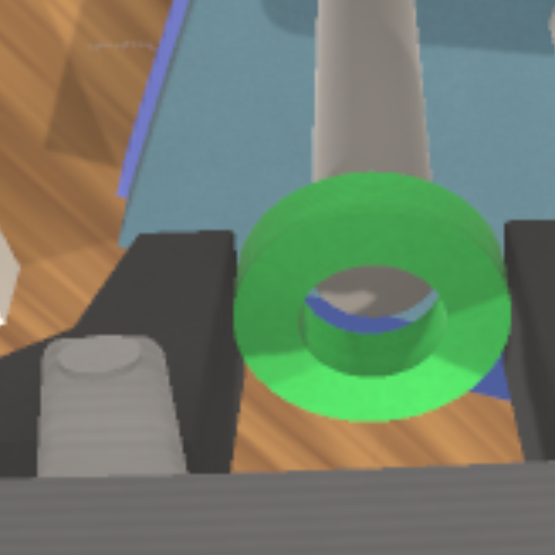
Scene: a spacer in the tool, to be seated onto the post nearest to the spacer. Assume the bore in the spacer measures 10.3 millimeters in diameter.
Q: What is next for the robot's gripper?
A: It's lined up and straight, so push it straight on.

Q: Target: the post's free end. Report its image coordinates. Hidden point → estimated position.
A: [375, 268]

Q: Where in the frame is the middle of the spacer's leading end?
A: [370, 279]

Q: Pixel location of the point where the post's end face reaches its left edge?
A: [310, 271]

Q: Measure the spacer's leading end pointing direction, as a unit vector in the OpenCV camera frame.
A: [-0.07, -0.67, 0.74]

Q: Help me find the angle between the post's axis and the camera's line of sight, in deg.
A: 39.1 degrees

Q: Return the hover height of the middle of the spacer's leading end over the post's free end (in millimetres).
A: 1.2 mm

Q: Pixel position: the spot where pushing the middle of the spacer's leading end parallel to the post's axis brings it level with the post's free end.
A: [370, 268]
